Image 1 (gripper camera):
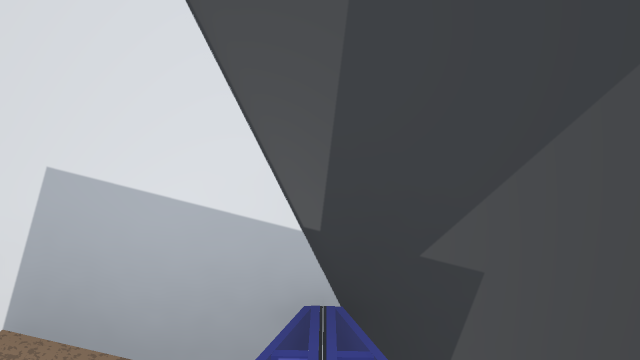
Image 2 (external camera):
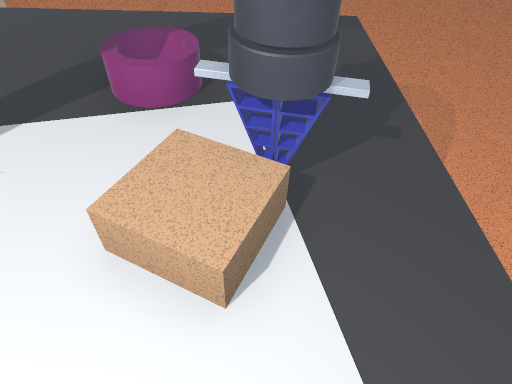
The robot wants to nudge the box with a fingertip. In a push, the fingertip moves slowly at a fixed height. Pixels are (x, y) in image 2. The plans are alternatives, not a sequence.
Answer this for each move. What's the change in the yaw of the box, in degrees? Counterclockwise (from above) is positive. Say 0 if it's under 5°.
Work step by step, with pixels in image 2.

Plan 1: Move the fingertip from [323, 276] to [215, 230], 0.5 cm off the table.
Center of mass: [198, 207]
Looking along the push, its line passes 0.1 cm left of the center of mass.
That leaves almost no lever to turn it.
Answer: 0

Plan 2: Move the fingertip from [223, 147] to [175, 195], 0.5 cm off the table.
Center of mass: [198, 207]
Looking along the push, its line passes 3.5 cm right of the center of mass.
Pushing on the right turns it counterclockwise.
Answer: 24

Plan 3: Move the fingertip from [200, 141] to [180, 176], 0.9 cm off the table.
Center of mass: [198, 207]
Looking along the push, its line passes 3.2 cm right of the center of mass.
Pushing on the right turns it counterclockwise.
Answer: 12
